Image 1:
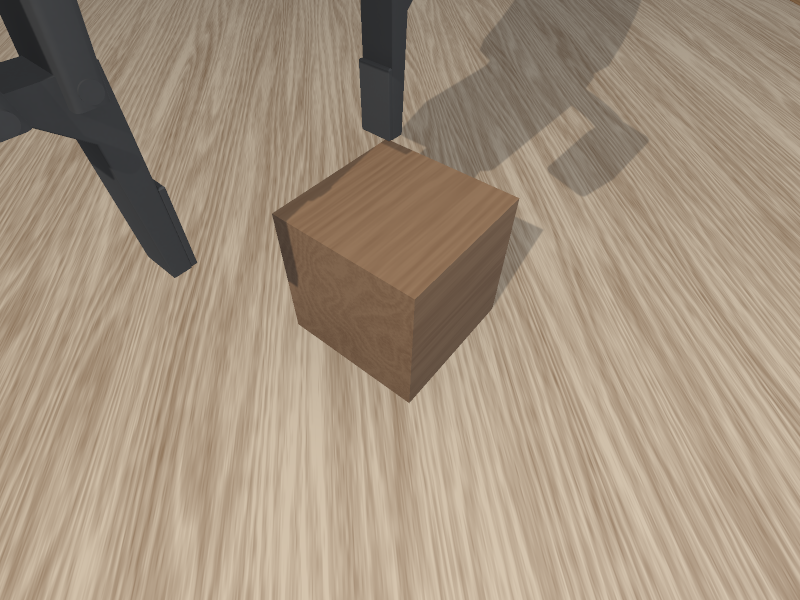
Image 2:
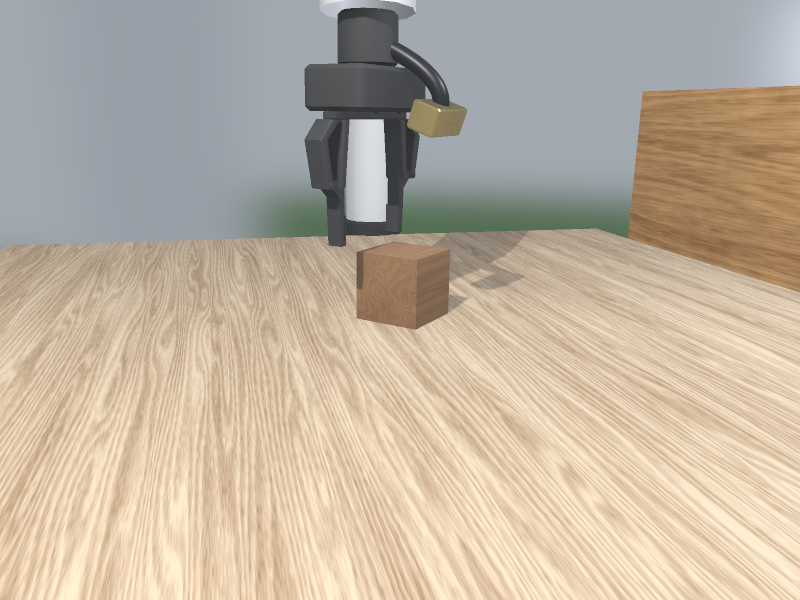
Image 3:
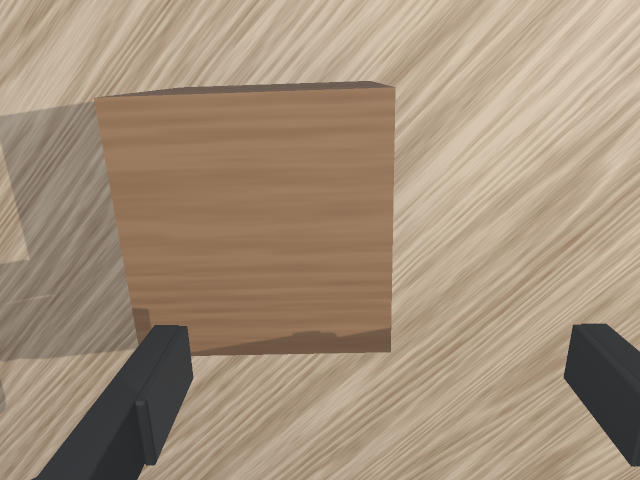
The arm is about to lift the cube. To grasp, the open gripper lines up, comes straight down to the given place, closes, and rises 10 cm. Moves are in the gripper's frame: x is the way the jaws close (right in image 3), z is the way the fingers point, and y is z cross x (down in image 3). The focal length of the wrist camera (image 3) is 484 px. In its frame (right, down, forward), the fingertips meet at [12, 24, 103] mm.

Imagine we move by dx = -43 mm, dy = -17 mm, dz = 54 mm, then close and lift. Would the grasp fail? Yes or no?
Yes
